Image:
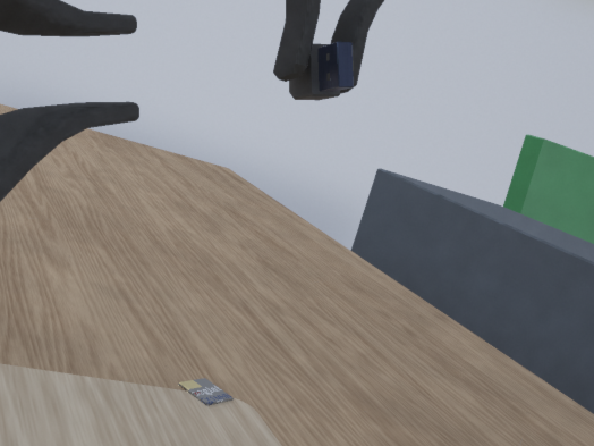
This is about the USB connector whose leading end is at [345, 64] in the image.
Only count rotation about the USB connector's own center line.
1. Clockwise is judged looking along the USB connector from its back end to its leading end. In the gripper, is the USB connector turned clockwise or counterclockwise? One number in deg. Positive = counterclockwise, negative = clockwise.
-16
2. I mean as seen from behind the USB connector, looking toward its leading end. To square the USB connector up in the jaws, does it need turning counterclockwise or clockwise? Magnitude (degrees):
Counterclockwise, 16°
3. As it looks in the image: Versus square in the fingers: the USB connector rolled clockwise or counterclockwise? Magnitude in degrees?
Counterclockwise, 16°
